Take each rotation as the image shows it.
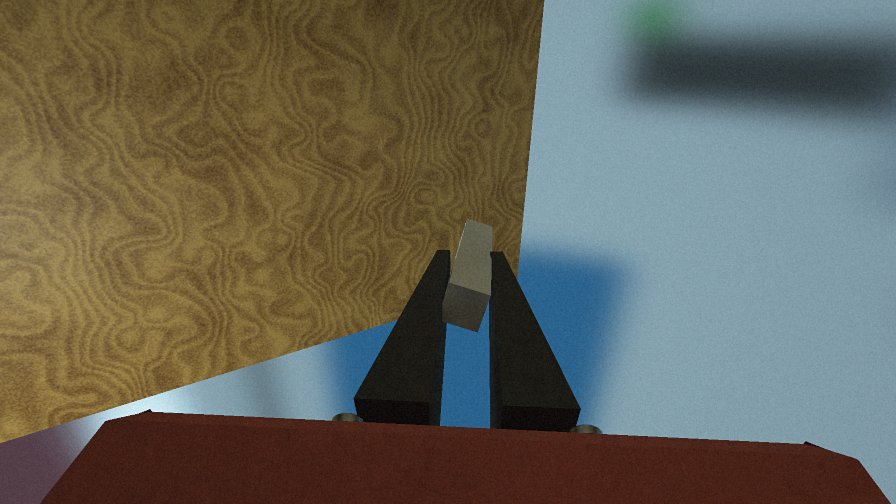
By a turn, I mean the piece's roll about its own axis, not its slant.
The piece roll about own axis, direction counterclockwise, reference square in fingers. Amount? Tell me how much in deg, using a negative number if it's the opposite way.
-16
